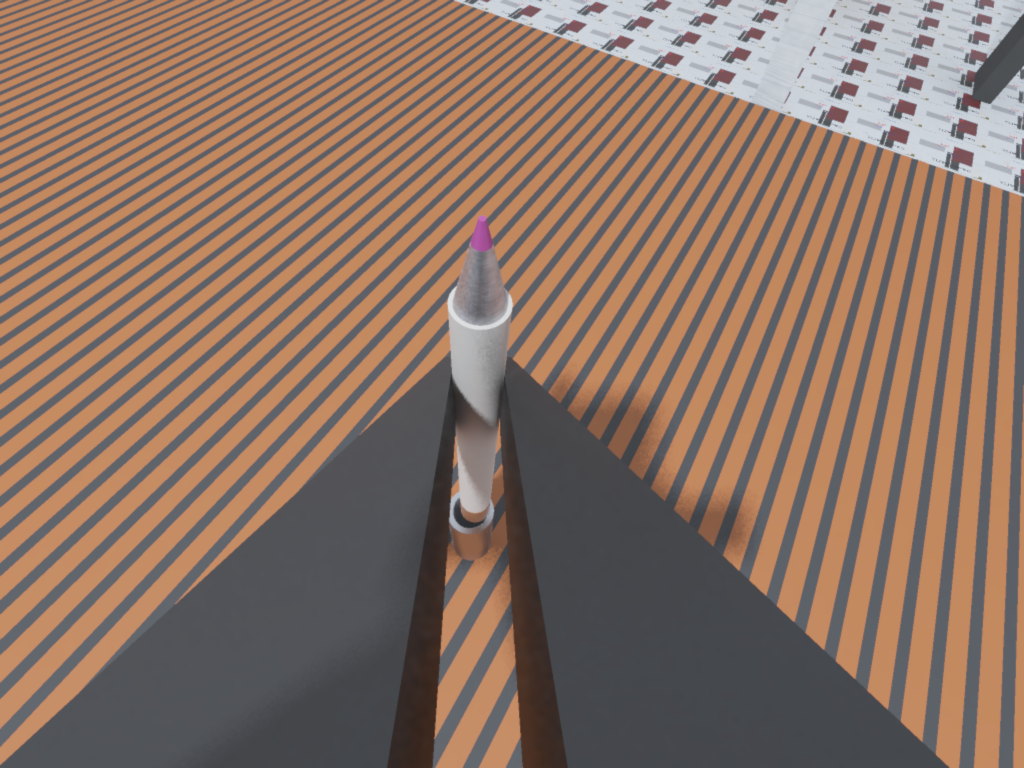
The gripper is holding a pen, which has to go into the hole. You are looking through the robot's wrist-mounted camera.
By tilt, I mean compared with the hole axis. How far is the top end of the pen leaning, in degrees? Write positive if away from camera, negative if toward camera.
-2°
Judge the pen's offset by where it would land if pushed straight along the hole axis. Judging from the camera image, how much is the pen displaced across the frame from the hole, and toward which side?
1.6 mm toward the right
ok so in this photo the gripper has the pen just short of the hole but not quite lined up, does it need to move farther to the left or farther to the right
farther to the left
